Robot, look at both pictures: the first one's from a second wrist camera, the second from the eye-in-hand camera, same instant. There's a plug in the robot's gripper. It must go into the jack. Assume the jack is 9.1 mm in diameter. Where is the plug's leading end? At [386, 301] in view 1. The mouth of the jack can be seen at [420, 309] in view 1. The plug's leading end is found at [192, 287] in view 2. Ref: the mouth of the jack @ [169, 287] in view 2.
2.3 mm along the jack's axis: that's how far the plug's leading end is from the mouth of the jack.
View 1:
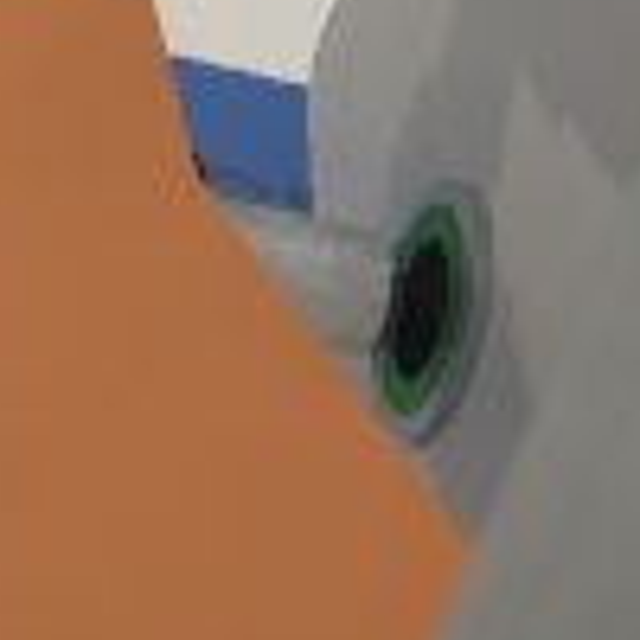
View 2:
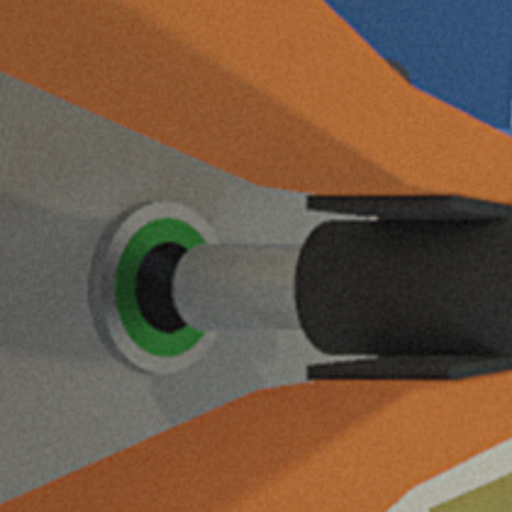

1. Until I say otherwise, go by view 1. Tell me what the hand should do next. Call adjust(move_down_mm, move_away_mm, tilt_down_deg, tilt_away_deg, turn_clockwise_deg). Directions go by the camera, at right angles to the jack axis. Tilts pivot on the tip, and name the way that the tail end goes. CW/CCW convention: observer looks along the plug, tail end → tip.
adjust(0.0, 0.0, -1, 0, 0)

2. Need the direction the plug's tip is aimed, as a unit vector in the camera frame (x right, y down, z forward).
[0.97, 0.22, 0.10]

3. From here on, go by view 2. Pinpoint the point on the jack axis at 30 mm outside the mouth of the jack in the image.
[475, 290]

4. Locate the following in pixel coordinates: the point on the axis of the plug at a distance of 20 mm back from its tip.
[396, 287]

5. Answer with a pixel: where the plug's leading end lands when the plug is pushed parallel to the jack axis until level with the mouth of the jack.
[169, 287]

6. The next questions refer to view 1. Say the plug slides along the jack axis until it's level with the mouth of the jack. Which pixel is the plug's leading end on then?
[421, 309]
